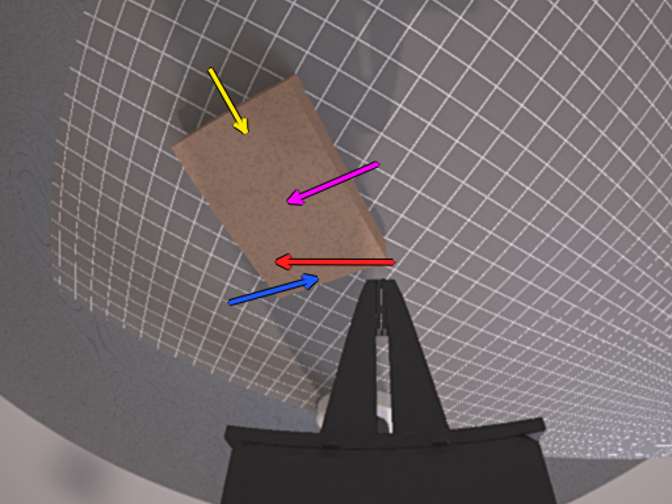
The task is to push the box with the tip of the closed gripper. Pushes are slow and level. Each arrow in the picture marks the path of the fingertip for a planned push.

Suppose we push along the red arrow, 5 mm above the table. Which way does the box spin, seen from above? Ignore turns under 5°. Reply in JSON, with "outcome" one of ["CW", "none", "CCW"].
{"outcome": "CW"}
